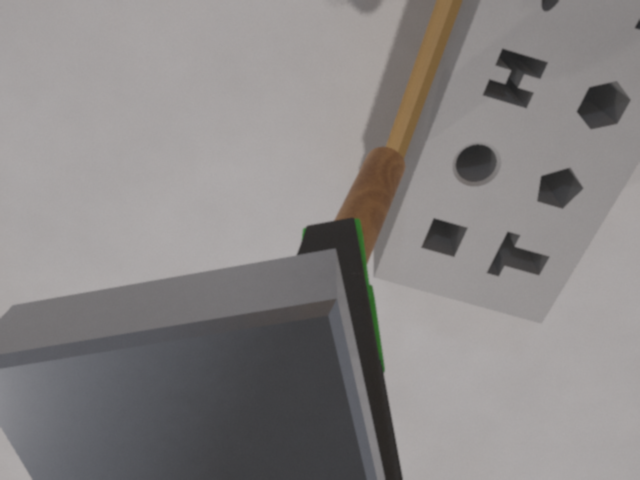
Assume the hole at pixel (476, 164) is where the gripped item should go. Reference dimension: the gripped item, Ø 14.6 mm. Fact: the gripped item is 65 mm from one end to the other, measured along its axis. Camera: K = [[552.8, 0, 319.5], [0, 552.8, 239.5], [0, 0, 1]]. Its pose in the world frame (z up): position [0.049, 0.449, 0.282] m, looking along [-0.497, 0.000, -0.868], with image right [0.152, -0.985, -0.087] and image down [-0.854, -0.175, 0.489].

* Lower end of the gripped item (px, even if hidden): (385, 163)
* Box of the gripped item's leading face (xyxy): [369, 147, 403, 177]
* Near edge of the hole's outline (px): (472, 146)
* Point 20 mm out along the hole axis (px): (485, 185)
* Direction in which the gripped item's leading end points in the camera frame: [0.32, -0.62, 0.71]
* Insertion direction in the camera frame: [0.09, -0.49, 0.87]
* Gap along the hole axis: 14.4 mm
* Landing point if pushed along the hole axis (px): (385, 149)
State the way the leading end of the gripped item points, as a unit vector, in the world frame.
[0.23, -0.21, -0.95]
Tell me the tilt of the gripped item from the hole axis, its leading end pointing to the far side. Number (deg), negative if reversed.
-6
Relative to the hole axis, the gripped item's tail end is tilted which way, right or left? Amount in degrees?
17° left
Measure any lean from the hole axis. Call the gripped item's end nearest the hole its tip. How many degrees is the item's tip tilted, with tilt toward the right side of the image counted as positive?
17°
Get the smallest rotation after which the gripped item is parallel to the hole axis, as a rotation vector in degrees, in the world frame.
[12, 13, 0]
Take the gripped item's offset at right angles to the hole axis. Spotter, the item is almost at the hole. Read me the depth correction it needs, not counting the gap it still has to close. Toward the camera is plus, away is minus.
-15.8 mm
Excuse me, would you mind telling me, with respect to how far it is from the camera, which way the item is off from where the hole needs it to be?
Too near the camera
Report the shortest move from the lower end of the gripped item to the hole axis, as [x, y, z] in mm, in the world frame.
[0.3, -35.5, 0.0]
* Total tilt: 18°
